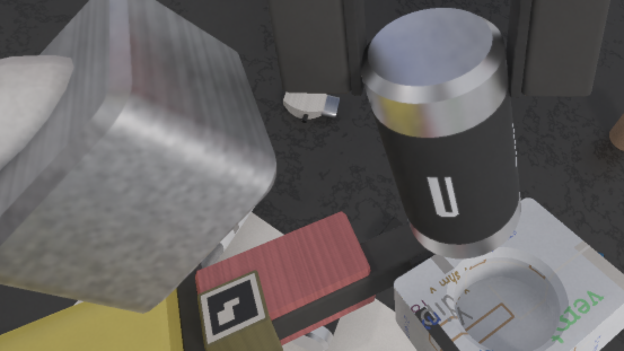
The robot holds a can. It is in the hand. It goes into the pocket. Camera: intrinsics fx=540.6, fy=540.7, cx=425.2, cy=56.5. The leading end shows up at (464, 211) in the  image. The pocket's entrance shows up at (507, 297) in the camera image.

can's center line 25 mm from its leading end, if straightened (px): (469, 130)
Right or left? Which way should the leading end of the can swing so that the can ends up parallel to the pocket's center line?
left
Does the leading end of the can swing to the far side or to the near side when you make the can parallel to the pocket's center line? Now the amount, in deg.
7.9 degrees to the near side
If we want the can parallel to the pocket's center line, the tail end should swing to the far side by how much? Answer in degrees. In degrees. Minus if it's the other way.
7.9
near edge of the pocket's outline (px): (504, 348)
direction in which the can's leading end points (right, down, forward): [0.17, 0.77, 0.61]
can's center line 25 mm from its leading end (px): (449, 140)
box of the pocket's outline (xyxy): [454, 252, 561, 349]
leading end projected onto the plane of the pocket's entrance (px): (460, 294)
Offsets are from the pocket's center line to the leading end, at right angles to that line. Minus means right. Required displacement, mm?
-12.5 mm
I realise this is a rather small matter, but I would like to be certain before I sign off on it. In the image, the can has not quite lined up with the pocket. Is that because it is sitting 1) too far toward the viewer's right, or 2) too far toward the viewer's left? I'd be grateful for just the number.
2
